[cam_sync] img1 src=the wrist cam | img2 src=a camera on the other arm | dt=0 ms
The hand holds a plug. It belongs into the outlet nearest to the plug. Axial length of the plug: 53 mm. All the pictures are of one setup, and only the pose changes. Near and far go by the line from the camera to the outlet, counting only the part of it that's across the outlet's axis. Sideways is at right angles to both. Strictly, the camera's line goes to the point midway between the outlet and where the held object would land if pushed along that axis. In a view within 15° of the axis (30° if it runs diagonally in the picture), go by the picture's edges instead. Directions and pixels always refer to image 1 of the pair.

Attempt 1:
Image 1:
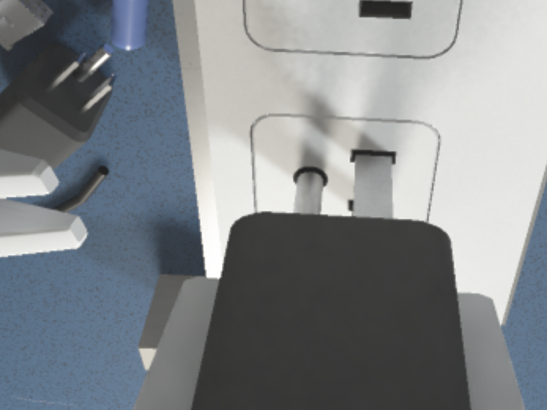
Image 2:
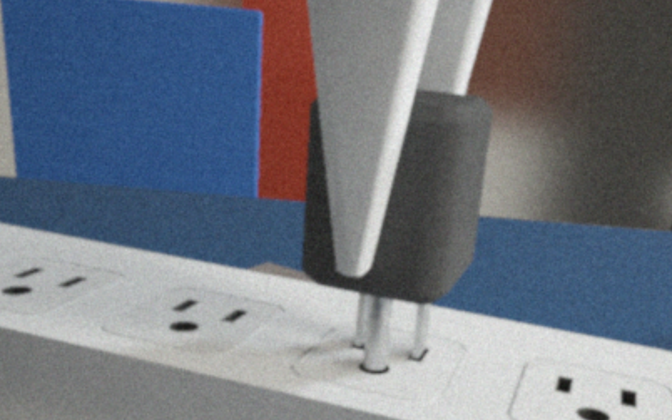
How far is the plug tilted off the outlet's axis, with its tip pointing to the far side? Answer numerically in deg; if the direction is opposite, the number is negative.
0
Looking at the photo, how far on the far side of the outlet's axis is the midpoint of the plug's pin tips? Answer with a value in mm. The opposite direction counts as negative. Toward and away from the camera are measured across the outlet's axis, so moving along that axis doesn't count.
0.0
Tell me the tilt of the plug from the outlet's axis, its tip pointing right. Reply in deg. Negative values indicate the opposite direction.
0
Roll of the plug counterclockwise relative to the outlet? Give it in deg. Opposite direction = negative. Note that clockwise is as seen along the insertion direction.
0

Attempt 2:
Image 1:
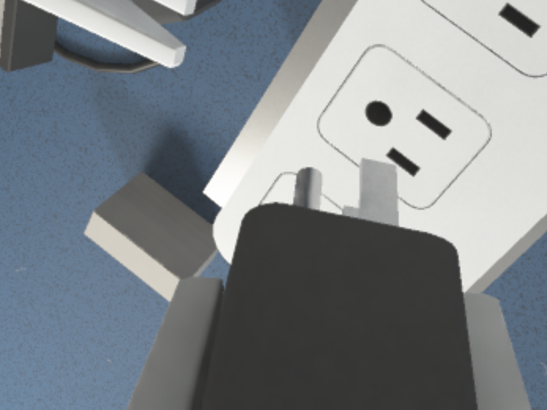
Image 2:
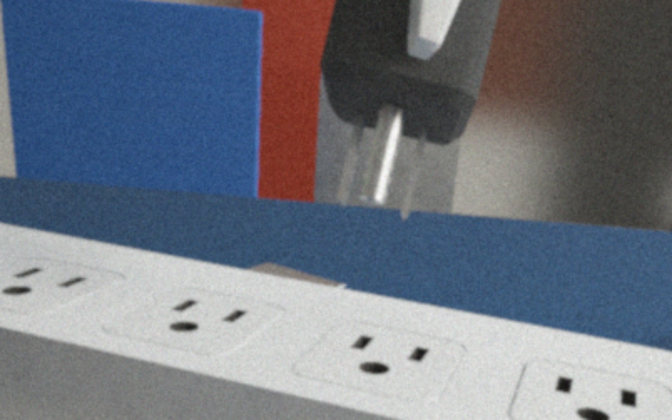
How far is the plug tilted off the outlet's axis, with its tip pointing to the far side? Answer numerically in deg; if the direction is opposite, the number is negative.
-3
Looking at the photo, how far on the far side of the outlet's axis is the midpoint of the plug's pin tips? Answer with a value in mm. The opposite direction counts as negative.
-4.1
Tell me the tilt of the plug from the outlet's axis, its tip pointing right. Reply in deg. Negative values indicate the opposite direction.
-23
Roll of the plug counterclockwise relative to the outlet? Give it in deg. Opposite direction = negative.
14
